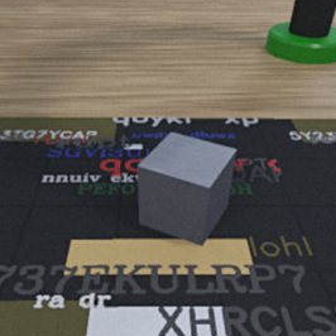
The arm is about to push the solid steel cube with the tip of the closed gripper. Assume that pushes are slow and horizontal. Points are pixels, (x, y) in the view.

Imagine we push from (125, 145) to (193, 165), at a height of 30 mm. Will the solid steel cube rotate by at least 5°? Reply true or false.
true
